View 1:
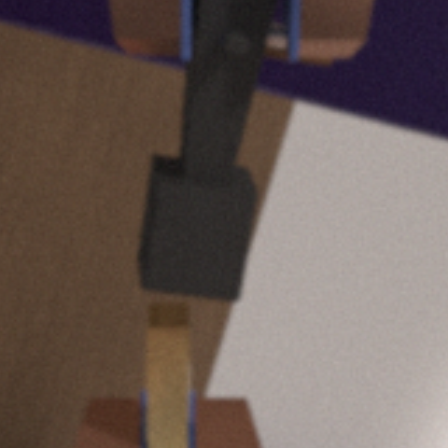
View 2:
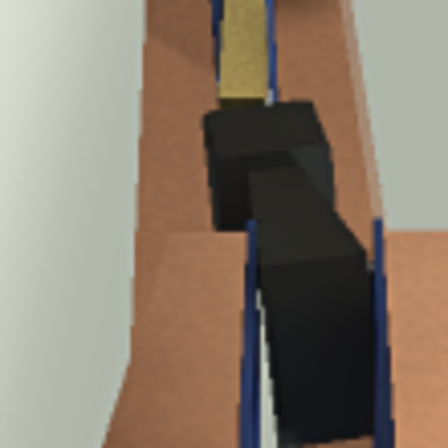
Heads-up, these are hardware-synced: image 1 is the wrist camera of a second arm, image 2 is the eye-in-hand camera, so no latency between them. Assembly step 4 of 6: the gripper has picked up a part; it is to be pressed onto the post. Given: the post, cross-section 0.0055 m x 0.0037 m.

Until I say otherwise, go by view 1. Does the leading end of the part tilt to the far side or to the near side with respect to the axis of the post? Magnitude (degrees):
Near side, 7°

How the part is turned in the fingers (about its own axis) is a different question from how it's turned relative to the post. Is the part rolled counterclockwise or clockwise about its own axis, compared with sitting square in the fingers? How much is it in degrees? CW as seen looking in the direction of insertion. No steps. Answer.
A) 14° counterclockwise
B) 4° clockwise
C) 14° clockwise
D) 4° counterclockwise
D

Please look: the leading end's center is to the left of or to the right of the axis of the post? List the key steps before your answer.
Leading end at [187, 279], post at [168, 314]
Gap along the axis ≈ 4.0 mm
Pushed straight on, it lands at [186, 320]
Its miss has a component of 18.2 px right
Scale that way ≈ 10.94 px/mm
Offset = 18.2 / 10.94 = 1.7 mm
Answer: Right

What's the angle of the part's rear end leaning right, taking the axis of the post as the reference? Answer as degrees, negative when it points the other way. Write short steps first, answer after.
Leading end at [187, 279]
20 mm back along its center line: [222, 55]
If it were straight, that would be at [188, 59]
The difference has a component of 33.8 px right
At about 11.84 px/mm, that's 33.8 / 11.84 = 2.9 mm
Its rear end leans asin(2.9 / 20) = 8° that way, so its leading end points left
Answer: 8

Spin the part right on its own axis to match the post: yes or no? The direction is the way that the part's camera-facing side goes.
No

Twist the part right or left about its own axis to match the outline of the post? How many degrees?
Left, 4°

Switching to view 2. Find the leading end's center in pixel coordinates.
[262, 165]

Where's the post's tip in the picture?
[242, 128]

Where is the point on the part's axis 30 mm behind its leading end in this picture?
[317, 338]

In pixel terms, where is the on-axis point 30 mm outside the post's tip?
[232, 340]

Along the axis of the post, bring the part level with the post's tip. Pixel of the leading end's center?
[263, 140]

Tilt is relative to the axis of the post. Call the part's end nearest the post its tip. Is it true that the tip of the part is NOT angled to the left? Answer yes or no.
no

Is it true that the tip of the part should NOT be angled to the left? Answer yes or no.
yes
